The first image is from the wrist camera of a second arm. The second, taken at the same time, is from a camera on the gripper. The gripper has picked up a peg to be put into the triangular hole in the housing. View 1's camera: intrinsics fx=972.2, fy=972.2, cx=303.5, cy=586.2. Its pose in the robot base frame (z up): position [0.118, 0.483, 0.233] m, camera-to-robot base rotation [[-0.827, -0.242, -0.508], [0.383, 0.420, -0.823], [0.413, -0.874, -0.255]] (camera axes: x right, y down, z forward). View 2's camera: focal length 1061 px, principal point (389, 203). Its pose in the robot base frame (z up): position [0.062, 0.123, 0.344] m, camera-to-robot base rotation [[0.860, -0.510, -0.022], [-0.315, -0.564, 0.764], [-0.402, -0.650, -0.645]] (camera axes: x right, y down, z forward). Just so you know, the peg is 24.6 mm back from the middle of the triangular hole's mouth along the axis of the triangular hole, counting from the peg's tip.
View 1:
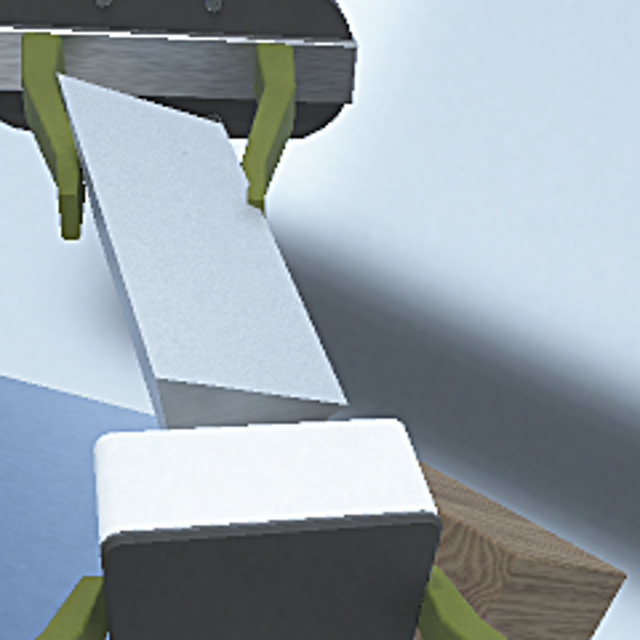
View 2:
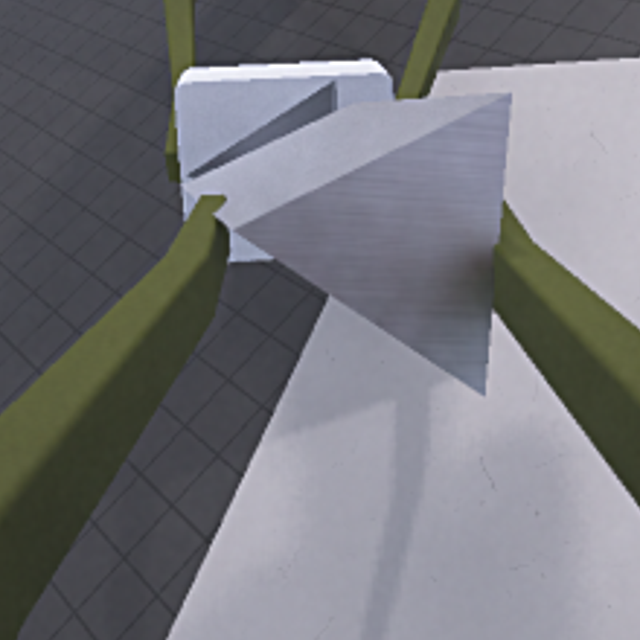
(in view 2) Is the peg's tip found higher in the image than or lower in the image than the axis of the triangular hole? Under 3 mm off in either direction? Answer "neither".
neither

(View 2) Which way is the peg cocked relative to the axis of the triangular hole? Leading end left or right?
Left

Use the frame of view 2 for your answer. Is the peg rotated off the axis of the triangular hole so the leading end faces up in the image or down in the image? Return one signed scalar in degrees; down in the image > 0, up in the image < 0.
10

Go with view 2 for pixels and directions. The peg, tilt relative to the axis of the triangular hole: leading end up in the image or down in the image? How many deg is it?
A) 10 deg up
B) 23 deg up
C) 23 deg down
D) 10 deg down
D

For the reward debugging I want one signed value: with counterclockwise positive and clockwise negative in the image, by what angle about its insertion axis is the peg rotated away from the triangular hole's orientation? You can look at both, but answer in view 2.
-9°
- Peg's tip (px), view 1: (231, 435)
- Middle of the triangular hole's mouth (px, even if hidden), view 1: (248, 523)
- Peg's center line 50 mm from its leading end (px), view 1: (170, 266)
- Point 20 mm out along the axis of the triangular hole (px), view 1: (233, 451)
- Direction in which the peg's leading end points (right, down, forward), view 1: [0.31, 0.82, -0.48]
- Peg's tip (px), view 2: (292, 193)
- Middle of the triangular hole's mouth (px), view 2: (289, 169)
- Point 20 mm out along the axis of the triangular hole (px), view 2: (292, 188)
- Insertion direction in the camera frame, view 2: [-0.12, -0.25, 0.96]
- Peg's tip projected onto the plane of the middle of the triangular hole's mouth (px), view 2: (288, 168)
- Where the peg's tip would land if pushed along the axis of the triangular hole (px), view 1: (249, 522)

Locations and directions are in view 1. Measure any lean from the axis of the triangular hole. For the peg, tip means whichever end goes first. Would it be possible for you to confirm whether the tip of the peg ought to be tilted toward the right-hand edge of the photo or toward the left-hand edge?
It ought to be tilted toward the left-hand edge.

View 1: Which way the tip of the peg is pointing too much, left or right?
It points too much to the right.
